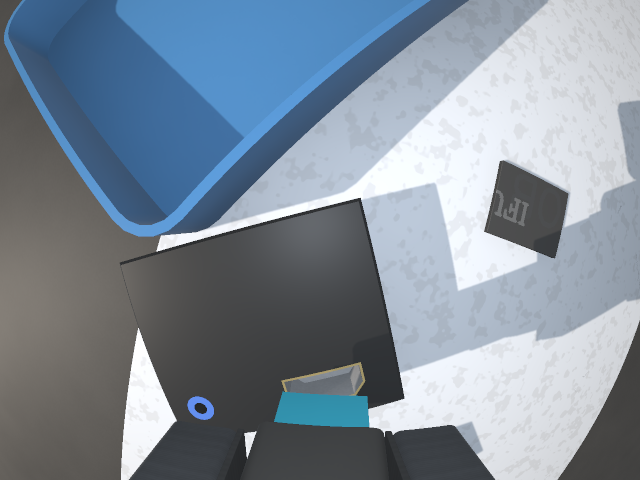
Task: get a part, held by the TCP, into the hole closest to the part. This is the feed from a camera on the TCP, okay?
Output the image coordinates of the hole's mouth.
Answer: [325, 387]

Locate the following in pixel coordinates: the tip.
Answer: [324, 406]

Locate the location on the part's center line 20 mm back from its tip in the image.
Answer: [317, 473]

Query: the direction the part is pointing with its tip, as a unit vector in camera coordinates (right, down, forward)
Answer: [0.07, -0.20, 0.98]

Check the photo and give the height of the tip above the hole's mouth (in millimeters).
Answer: 8 mm

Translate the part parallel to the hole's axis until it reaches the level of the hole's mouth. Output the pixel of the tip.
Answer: [323, 389]

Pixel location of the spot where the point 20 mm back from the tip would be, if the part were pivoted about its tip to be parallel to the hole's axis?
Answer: [328, 463]

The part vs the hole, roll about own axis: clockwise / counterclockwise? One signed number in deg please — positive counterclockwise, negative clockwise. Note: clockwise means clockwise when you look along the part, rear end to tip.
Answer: -15

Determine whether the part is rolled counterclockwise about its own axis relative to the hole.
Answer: No

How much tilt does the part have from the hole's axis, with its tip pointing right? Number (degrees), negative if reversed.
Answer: 6

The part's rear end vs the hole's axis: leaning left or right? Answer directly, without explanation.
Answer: Left

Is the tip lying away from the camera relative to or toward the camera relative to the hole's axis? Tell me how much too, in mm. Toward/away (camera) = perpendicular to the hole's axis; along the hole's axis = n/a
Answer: Away, 1 mm

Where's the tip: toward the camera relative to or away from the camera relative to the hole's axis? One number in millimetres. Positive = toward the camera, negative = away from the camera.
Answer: -1

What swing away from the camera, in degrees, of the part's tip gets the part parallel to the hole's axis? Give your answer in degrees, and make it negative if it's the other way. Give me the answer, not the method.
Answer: 8

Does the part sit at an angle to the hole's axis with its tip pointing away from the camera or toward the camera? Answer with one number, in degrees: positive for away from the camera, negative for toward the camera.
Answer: -8

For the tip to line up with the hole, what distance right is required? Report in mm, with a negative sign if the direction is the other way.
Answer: 1
